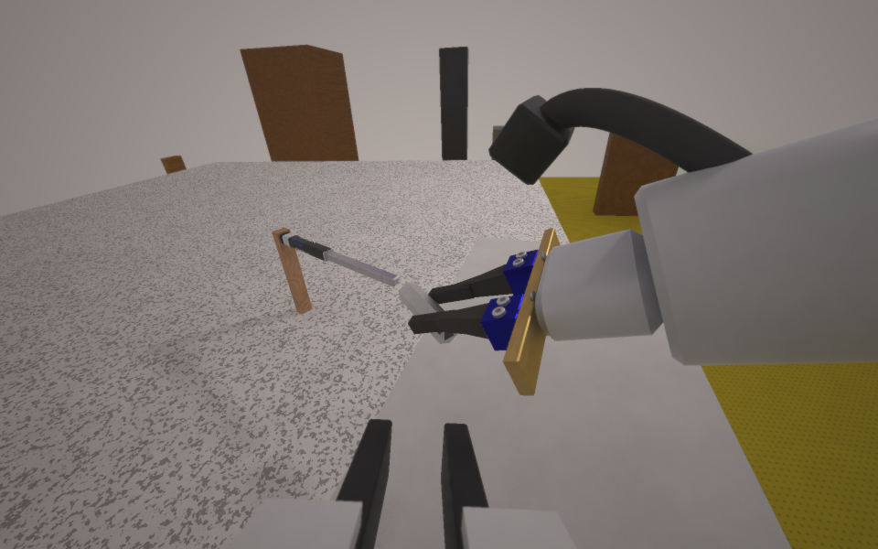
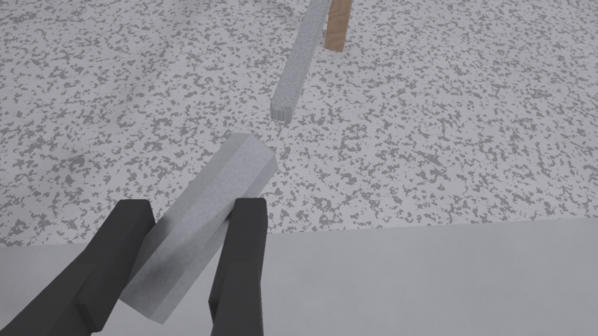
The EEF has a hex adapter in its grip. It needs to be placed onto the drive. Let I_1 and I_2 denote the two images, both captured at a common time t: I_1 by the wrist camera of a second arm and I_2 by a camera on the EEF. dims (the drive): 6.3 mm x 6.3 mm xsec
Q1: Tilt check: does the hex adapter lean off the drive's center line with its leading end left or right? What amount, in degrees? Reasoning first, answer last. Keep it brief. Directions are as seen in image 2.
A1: Leading end at [256, 149]
30 mm back along its center line: [183, 242]
If it were straight, that would be at [217, 252]
The difference has a component of 36.6 px left
At about 4.43 px/mm, that's 36.6 / 4.43 = 8.3 mm
Its rear end leans asin(8.3 / 30) = 16° that way, so its leading end points right
=> 16° right
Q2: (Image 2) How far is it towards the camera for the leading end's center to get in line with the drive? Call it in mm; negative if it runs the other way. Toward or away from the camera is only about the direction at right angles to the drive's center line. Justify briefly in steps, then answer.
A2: Image 2: leading end at [256, 149], drive at [279, 115]
Image 1: leading end at [407, 290], drive at [396, 281]
Let g be the gap along the axis, d the offset away from image 2's camera, and s the offset to the right in image 2
s ≈ -2.6 mm
In image 2 it looks 10.7 mm out along the axis: 0.76 g + 0.65 d + 0.01 s = 10.7
In image 1 it looks 2.8 mm across the axis (down is positive): 0.89 d - 0.46 s = 2.8
Solving: g = 12.6 mm, d = 1.8 mm
=> 1.8
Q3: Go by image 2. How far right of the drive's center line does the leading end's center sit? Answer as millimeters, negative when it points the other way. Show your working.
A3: Leading end at [256, 149], drive at [279, 115]
Gap along the axis ≈ 12.6 mm
Pushed straight on, it lands at [269, 116]
Its miss has a component of 9.3 px left
Scale that way ≈ 3.54 px/mm
Offset = 9.3 / 3.54 = 2.6 mm
=> -2.6
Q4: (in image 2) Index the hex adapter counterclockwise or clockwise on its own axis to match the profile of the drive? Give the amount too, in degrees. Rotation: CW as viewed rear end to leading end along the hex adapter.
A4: 5° clockwise
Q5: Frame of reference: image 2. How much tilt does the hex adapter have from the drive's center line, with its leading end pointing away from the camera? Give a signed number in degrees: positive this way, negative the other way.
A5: -11
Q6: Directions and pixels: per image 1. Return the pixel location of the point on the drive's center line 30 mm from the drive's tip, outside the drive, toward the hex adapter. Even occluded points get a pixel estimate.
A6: [430, 295]
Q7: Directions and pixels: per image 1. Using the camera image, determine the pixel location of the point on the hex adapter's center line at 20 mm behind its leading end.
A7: [423, 307]
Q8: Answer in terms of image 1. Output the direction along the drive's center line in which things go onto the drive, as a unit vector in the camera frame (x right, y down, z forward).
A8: [-0.80, -0.27, 0.53]
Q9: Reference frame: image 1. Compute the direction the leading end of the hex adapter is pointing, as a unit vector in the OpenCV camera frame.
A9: [-0.57, -0.49, 0.66]
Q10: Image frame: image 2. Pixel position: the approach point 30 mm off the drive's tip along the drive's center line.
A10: [247, 205]
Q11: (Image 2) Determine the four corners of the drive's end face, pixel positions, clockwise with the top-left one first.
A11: [270, 107], [289, 111], [288, 123], [271, 119]
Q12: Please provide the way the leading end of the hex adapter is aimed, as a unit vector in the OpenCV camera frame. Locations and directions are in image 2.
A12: [0.52, -0.75, 0.41]
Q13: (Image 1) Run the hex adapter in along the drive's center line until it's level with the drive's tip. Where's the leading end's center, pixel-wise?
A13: [393, 285]
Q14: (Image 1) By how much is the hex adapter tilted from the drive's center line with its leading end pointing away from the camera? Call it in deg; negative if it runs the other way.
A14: 9
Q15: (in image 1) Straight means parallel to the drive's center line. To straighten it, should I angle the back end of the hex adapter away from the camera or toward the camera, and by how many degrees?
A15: Away from the camera, 9 degrees
